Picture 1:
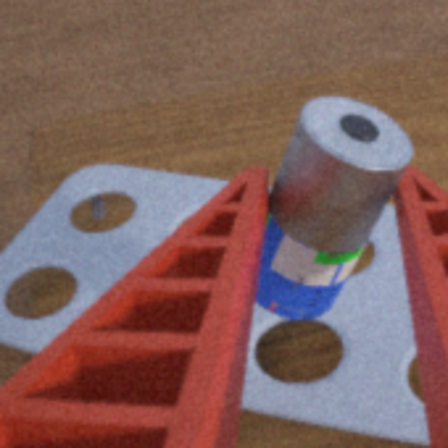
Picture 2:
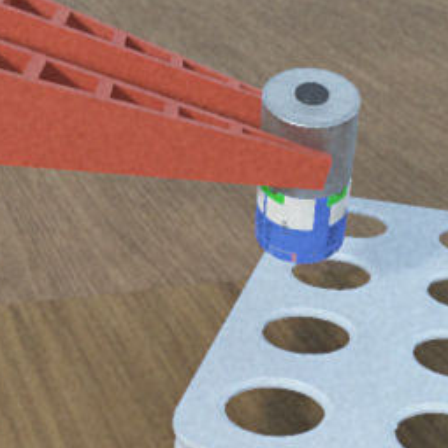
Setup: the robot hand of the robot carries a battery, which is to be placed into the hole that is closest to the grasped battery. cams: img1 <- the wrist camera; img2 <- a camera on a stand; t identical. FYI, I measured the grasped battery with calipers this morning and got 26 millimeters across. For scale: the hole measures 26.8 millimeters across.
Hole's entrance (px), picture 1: (298, 346)
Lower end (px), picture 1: (288, 282)
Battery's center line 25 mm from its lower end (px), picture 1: (320, 213)
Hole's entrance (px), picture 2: (306, 330)
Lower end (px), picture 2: (299, 233)
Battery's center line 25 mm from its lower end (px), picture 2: (305, 167)
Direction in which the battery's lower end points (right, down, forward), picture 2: [-0.11, 0.73, 0.67]
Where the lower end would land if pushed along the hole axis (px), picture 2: (291, 327)
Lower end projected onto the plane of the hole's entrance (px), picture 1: (293, 358)
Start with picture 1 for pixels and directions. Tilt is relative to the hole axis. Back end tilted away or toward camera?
toward
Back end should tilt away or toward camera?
away
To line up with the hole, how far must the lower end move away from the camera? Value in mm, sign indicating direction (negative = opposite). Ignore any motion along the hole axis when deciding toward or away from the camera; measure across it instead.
4.3
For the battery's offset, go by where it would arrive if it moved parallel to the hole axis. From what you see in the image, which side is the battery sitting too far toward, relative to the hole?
The left
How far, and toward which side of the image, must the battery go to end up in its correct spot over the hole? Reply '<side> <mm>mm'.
right 1.8mm
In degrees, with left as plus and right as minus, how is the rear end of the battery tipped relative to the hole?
-20°
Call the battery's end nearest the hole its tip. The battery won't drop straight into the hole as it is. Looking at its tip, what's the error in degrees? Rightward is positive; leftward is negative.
-20°
